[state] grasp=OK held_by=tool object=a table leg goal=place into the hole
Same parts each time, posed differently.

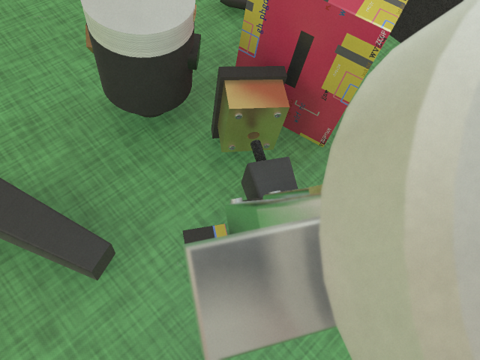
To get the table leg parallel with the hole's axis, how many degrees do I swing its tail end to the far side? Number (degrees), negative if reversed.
-3
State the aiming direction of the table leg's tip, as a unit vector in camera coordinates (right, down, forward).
[-0.26, -0.87, 0.41]

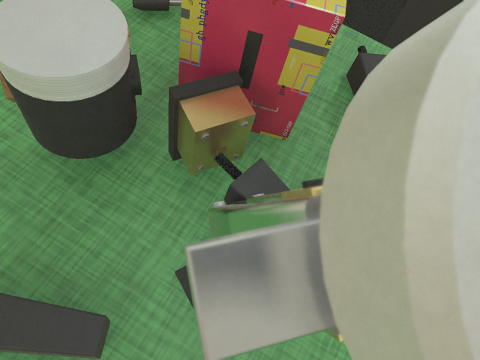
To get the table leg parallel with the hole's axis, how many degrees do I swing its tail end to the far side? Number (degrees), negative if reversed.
-11
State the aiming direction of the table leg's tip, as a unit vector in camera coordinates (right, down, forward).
[-0.70, -0.69, 0.17]

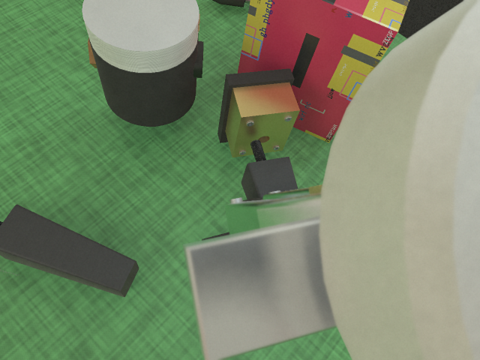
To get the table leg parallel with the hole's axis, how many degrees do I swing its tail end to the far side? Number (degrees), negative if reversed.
0
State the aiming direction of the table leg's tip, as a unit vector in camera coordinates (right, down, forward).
[-0.26, -0.87, 0.41]

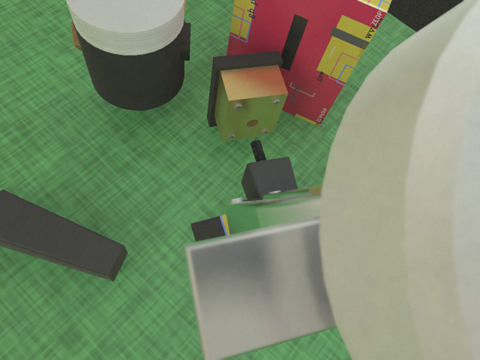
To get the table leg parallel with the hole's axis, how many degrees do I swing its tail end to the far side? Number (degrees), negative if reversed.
2
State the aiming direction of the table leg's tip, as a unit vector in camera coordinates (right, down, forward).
[-0.26, -0.87, 0.41]

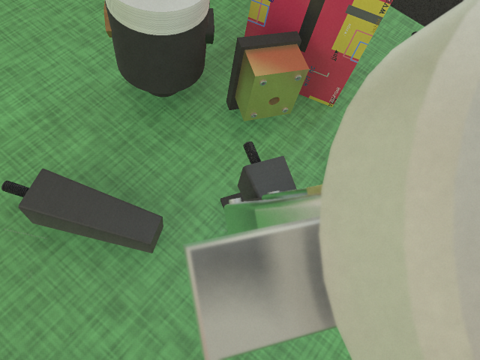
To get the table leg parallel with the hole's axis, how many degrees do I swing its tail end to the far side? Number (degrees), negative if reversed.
-1
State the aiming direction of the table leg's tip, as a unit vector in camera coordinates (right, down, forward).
[-0.35, -0.85, 0.39]
